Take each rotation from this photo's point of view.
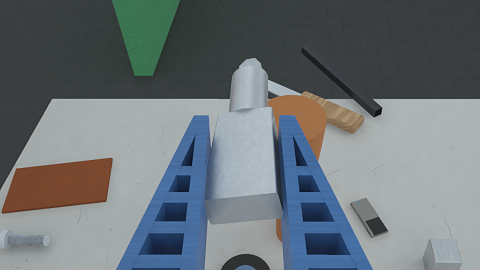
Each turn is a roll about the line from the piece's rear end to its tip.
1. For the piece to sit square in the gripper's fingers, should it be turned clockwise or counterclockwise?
Clockwise

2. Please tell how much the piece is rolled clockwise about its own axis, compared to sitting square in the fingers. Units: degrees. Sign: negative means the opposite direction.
-13

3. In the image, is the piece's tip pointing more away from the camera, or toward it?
Away
